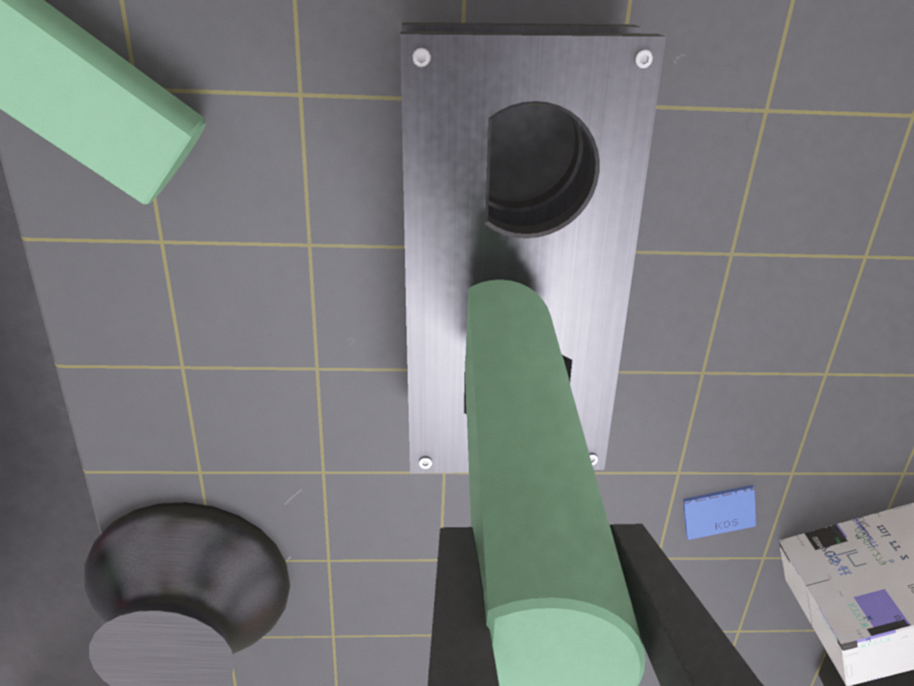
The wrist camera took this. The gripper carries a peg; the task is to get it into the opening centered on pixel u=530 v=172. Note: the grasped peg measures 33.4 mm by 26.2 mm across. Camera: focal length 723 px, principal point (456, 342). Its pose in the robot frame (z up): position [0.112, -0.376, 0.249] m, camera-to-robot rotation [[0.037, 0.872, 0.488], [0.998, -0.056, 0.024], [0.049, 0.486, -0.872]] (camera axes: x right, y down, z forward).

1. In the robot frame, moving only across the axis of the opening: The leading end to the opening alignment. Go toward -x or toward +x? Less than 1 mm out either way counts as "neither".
-x
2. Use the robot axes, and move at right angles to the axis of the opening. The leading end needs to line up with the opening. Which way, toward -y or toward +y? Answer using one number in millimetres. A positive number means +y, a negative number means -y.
11.1
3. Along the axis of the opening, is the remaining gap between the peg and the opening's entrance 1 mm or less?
No
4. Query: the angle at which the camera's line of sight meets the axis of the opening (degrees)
18.0°
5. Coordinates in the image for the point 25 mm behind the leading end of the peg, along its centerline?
(503, 371)
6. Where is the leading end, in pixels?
(497, 328)
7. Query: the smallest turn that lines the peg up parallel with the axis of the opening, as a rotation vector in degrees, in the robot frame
[-2, 0, 0]
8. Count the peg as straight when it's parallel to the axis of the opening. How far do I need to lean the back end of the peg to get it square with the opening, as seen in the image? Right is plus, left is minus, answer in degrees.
2.0°
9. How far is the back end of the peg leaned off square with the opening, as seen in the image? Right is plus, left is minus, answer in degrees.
-2.0°
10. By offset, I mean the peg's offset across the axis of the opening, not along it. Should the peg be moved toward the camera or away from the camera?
toward the camera
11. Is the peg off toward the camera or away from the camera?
away from the camera
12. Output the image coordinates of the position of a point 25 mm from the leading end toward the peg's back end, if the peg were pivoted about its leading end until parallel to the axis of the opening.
(506, 371)
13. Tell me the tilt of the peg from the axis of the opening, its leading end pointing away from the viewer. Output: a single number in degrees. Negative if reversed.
0.9
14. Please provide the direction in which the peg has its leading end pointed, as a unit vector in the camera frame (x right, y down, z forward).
[-0.01, -0.48, 0.88]
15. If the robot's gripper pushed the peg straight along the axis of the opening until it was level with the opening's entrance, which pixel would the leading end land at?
(494, 313)
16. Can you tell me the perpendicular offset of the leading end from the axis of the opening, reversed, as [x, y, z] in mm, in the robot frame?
[-44.6, 11.1, 0.0]
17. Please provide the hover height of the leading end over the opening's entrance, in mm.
10.4 mm
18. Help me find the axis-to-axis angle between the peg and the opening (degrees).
2.1°
